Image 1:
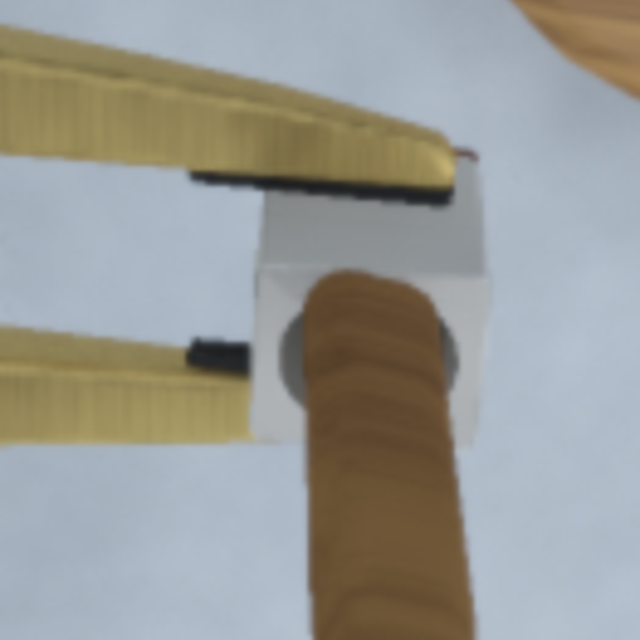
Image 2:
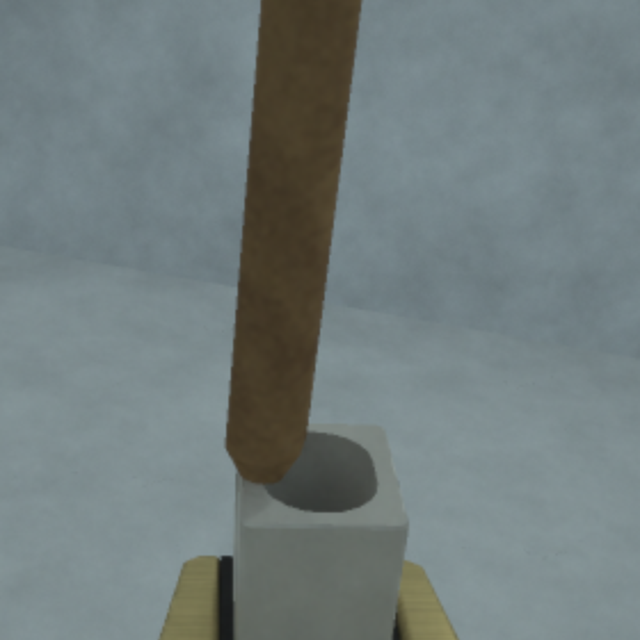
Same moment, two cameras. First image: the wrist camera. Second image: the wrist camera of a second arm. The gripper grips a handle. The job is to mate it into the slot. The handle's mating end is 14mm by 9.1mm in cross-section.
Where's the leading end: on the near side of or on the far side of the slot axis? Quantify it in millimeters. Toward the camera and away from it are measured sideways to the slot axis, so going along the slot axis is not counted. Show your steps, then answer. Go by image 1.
Image 1: leading end at [369, 300], slot at [368, 361]
Image 2: leading end at [263, 467], slot at [318, 470]
Let g be the gap along the axis, d the offset away from image 1's camera, and s the offset to the right in image 1
s ≈ 0.1 mm
In image 1 it looks -6.1 mm out along the axis: 0.4 g + 0.92 d = -6.1
In image 2 it looks -0.3 mm out along the axis: 0.85 g + 0.09 d + 0.51 s = -0.3
Solving: g = 0.3 mm, d = -6.8 mm
So: 6.8 mm to the near side

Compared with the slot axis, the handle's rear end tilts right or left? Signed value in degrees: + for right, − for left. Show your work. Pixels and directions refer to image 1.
Leading end at [369, 300]
50 mm back along its center line: [388, 553]
If it were straight, that would be at [367, 529]
The difference has a component of 20.4 px right
At about 11.63 px/mm, that's 20.4 / 11.63 = 1.8 mm
Its rear end leans asin(1.8 / 50) = 2° that way, so its leading end points left
So: 2

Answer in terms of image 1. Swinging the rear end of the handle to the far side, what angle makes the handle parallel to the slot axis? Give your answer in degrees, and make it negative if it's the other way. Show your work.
If it were straight, the handle would be seen about 22° from end-on
It's seen about 25° from end-on
Its rear end leans 25 - 22 = 3° to the far side, so its leading end points to the near side
So: -3

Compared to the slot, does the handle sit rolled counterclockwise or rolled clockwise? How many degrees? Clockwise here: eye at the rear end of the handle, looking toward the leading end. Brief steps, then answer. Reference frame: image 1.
Across its leading end, its midline runs from [330, 290] to [408, 310]
Matched to the slot, that would run from [328, 299] to [409, 302]
So it's rolled about 12° clockwise
So: 12° clockwise
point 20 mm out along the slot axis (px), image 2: [332, 318]
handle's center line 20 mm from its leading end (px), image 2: [279, 312]
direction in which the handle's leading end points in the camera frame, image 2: [-0.08, 0.84, 0.54]
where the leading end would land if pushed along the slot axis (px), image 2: [263, 470]
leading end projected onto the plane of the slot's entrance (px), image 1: [369, 299]
